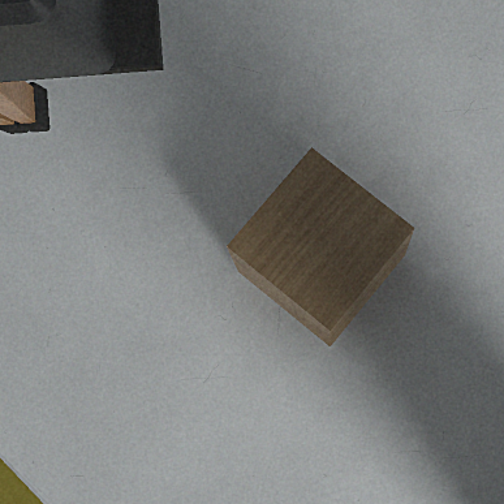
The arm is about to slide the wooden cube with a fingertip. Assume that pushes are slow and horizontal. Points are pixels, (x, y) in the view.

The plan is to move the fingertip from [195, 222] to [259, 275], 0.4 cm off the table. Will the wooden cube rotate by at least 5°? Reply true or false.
true

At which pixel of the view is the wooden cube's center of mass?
[321, 251]
